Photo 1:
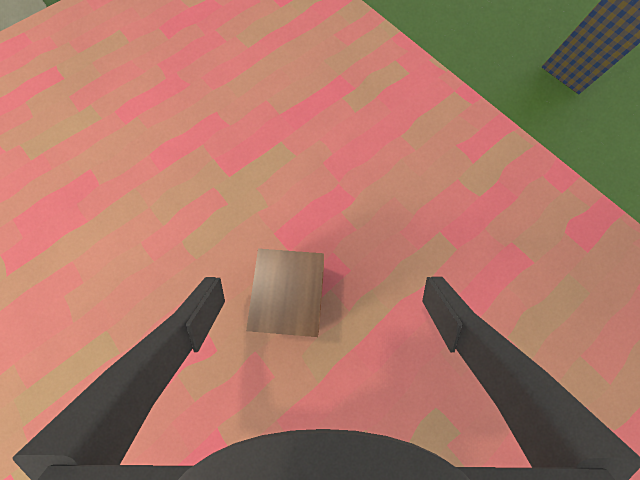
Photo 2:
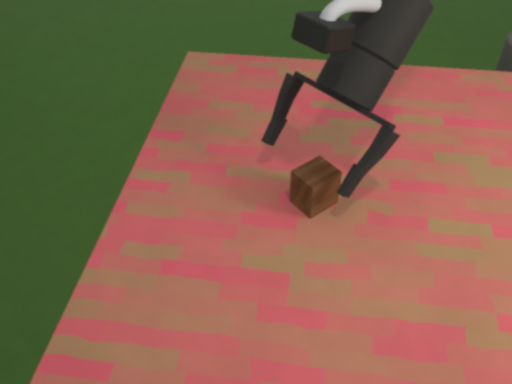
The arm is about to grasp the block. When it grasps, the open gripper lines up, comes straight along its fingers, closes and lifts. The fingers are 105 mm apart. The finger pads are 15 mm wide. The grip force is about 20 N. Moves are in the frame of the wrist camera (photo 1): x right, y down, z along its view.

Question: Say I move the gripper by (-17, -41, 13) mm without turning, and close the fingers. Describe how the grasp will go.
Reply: The fingers miss it, and close on air.

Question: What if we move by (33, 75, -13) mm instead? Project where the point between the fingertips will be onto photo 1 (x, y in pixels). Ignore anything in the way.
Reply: (394, 453)
